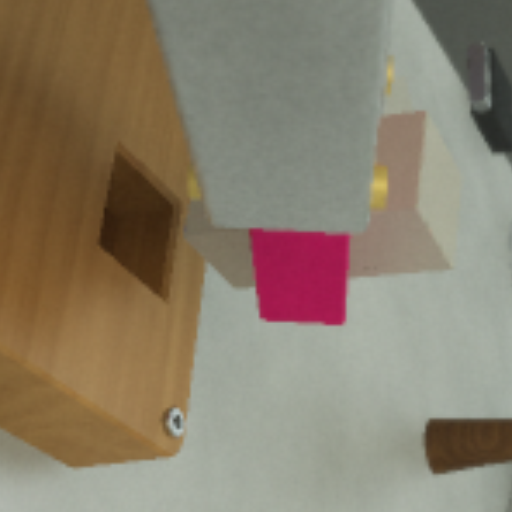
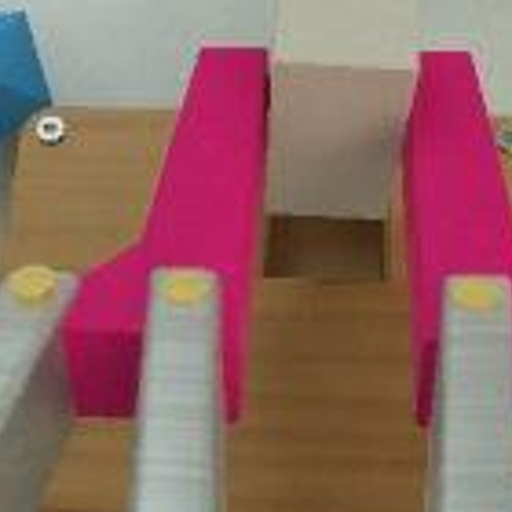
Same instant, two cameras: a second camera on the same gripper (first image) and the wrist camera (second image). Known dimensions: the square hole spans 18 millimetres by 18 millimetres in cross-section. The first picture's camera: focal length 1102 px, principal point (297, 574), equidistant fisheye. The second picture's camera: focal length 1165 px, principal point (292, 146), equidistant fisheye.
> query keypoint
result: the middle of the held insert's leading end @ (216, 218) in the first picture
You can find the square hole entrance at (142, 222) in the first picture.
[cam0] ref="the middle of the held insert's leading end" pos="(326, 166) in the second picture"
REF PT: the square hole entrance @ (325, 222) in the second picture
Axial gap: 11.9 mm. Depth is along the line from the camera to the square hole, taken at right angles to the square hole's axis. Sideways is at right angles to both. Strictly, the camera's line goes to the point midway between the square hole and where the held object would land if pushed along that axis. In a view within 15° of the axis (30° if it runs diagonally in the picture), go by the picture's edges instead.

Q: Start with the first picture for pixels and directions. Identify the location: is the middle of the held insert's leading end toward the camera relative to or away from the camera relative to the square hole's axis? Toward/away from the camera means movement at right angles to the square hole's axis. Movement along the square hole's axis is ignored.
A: away
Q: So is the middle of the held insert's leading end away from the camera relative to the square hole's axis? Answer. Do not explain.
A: yes
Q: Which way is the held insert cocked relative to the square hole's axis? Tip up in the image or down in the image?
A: up
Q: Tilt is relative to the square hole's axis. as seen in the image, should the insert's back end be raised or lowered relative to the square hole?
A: it should be raised.
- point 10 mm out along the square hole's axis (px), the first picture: (196, 209)
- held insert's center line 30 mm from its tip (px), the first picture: (397, 195)
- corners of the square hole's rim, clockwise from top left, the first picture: (120, 147), (178, 204), (165, 296), (102, 242)
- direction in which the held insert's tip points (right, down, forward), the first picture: [-0.90, -0.02, 0.43]
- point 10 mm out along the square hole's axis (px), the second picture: (325, 191)
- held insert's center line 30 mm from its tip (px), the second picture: (342, 41)
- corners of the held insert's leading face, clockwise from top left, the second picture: (270, 113), (384, 120), (384, 220), (264, 214)
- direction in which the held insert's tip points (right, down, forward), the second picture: [-0.04, 0.53, 0.85]
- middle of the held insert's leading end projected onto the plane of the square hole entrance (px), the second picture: (325, 204)
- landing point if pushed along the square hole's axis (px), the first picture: (153, 232)
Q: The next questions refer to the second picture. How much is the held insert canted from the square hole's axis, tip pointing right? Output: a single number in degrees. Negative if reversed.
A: -3.6
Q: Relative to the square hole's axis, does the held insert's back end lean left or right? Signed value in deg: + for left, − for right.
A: -3.6
